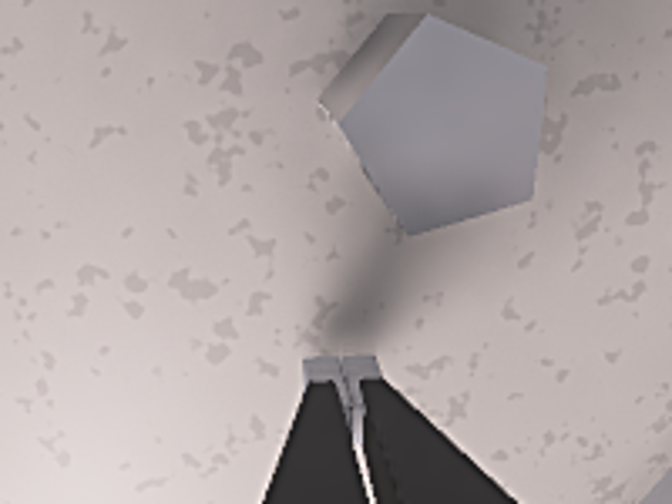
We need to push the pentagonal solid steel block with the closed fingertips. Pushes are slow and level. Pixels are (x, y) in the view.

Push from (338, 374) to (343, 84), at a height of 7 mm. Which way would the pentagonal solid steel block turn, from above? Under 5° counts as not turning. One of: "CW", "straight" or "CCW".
CW
